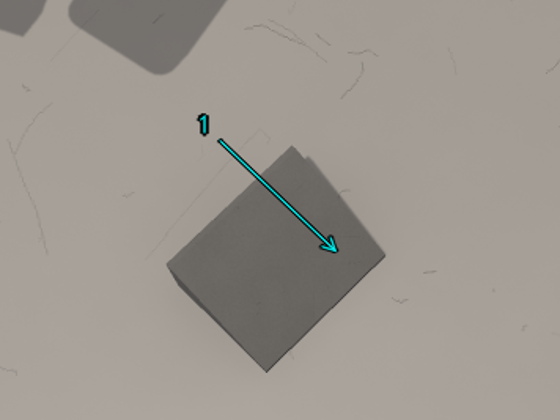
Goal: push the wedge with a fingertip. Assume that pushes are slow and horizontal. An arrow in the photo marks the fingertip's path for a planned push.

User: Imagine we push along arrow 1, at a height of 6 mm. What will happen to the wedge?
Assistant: It slides, and turns clockwise by about 55° (seen from above).
